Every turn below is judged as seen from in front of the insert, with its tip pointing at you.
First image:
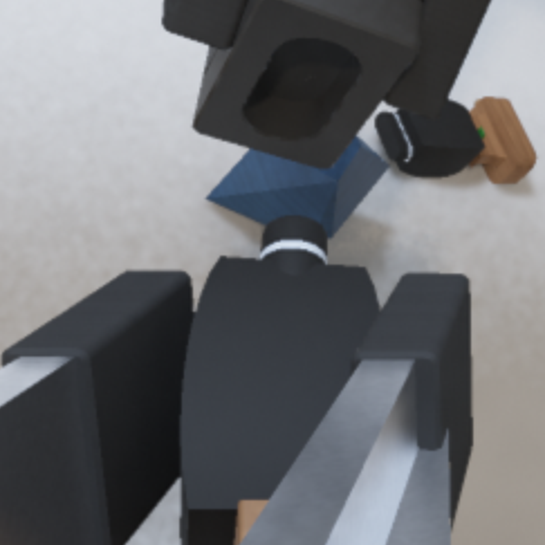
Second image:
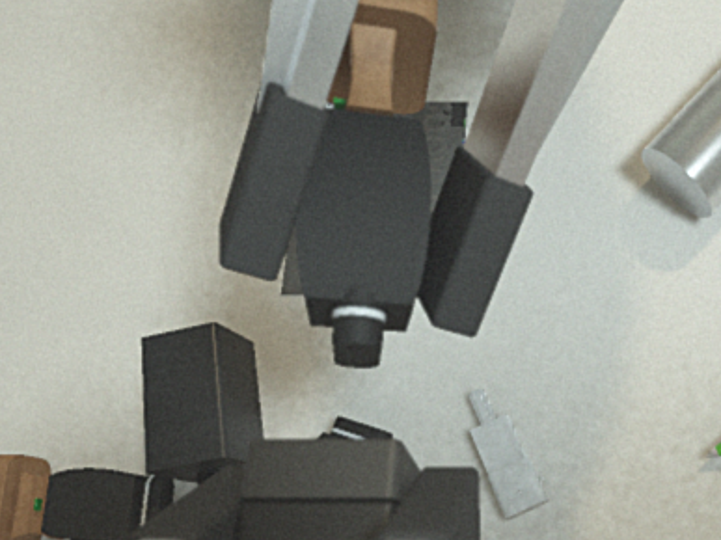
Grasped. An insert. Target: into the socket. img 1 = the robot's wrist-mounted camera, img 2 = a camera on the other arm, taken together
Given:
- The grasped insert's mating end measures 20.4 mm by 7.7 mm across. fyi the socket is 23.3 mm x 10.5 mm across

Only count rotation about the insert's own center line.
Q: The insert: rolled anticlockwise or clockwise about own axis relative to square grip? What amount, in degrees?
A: 16 degrees anticlockwise
